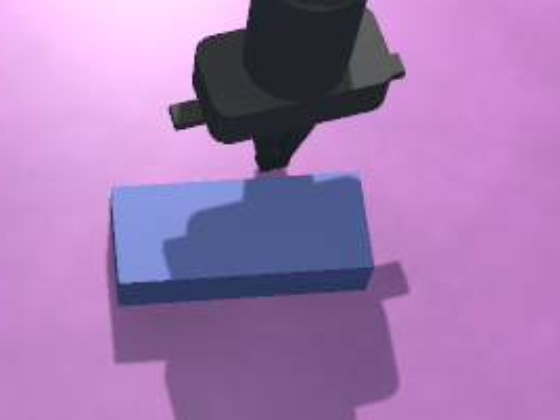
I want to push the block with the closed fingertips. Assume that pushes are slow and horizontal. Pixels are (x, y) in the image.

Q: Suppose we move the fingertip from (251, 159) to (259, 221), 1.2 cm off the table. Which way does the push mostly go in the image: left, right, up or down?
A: down

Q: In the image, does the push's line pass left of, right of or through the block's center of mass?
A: Right of it

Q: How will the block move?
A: It slides, and turns clockwise by about 5° (seen from above).
